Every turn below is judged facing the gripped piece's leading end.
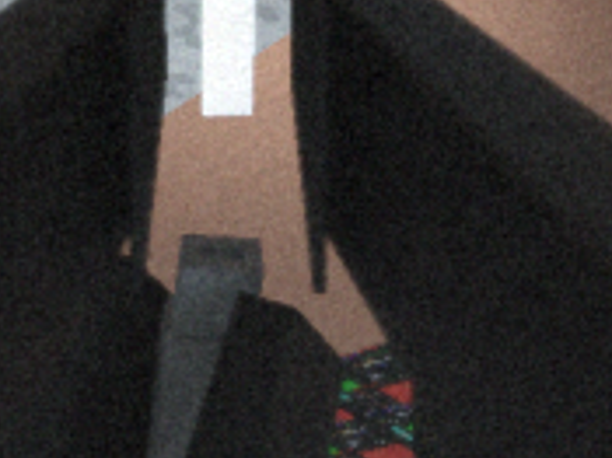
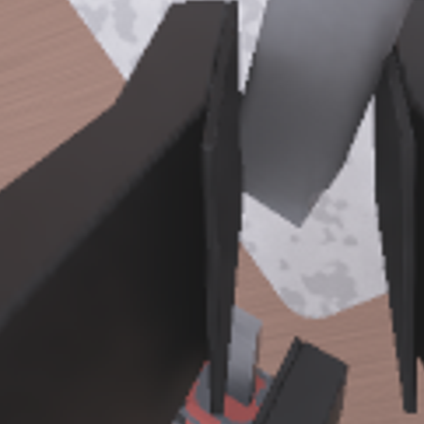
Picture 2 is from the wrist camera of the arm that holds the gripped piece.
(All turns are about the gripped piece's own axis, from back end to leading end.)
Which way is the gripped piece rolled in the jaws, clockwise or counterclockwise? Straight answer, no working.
Counterclockwise

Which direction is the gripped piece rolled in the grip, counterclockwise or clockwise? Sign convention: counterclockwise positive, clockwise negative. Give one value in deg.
31

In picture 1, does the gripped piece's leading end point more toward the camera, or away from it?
Toward
